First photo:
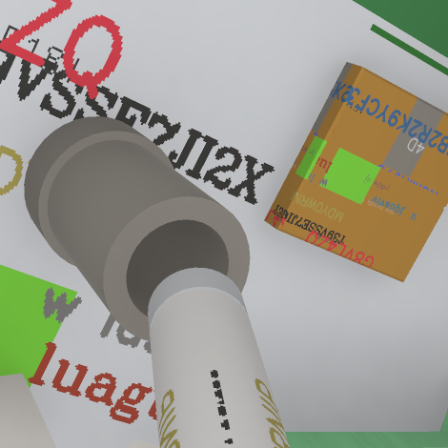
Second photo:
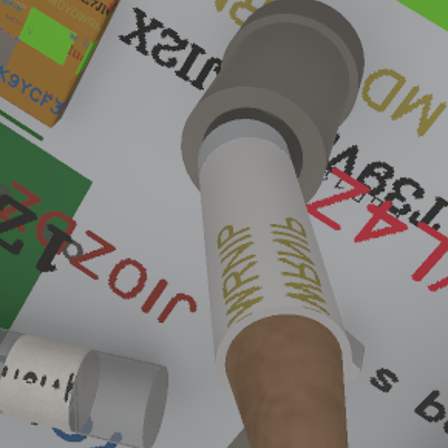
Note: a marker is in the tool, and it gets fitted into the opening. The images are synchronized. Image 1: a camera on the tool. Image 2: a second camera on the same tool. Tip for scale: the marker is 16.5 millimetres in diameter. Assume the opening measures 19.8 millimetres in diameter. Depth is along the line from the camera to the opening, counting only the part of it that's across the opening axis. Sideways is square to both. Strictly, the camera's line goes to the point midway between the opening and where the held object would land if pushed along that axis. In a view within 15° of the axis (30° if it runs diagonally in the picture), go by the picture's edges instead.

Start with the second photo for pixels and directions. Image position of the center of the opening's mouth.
(251, 154)
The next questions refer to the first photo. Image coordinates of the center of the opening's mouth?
(178, 271)
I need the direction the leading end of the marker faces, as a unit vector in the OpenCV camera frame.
[0.00, -0.36, 0.93]
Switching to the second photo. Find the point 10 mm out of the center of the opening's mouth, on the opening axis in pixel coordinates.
(239, 179)
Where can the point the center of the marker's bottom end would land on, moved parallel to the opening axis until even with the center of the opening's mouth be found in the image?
(252, 138)
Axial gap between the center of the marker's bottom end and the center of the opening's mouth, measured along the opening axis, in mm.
8.3 mm
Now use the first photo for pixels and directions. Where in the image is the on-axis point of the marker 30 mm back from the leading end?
(215, 406)
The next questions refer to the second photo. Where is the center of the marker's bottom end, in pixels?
(242, 158)
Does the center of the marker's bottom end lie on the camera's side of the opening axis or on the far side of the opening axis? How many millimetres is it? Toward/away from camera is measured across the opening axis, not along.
camera's side, 3.3 mm
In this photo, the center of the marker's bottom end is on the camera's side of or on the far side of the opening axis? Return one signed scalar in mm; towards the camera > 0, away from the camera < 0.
3.3
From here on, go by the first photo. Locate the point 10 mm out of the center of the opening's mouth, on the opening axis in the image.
(200, 294)
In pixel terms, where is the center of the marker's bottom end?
(195, 308)
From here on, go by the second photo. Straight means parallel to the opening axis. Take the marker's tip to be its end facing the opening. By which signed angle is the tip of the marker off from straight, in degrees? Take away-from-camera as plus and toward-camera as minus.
+8°
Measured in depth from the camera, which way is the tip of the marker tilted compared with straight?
Away from the camera
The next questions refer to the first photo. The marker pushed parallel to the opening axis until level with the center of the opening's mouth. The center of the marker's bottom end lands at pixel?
(177, 289)
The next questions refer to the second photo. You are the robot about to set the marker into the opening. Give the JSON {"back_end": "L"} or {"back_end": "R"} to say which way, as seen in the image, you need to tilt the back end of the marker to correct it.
{"back_end": "L"}
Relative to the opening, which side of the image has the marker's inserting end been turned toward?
Left
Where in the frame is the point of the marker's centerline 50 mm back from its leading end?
(278, 339)
